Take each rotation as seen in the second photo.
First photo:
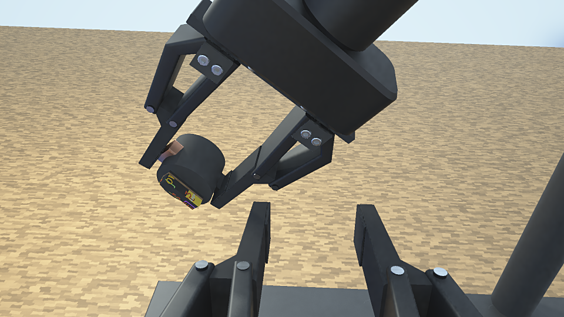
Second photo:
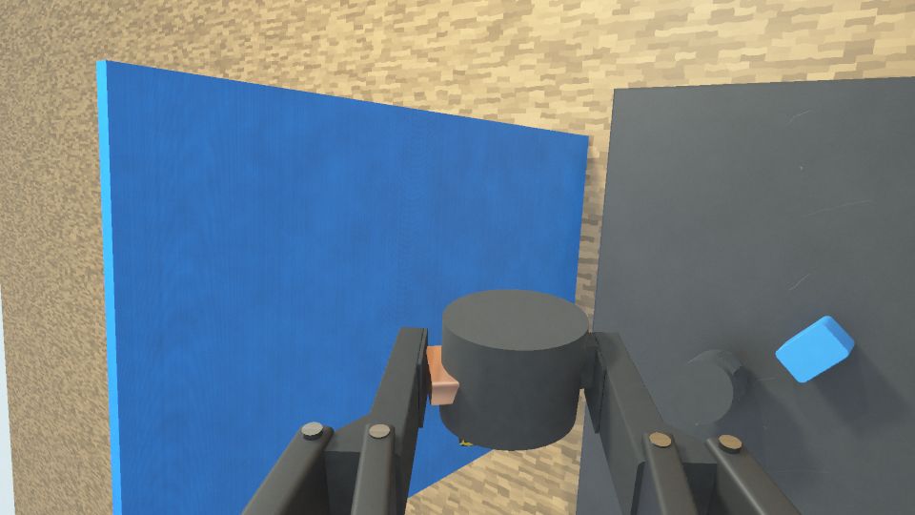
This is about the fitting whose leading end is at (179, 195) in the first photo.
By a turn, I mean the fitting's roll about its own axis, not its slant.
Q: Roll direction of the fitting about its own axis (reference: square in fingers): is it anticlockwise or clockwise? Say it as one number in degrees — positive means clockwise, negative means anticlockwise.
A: -11
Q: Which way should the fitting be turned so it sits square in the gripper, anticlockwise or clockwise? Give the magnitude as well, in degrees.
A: clockwise, 11 degrees
